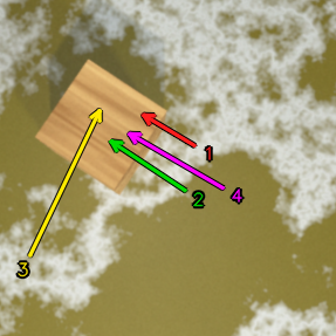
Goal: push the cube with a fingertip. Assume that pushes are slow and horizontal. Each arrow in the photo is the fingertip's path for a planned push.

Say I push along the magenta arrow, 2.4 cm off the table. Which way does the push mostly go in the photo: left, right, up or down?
left

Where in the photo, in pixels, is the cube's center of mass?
(105, 133)

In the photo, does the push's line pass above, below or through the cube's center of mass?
Above it

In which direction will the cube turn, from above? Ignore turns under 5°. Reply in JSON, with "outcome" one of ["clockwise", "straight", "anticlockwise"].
{"outcome": "anticlockwise"}
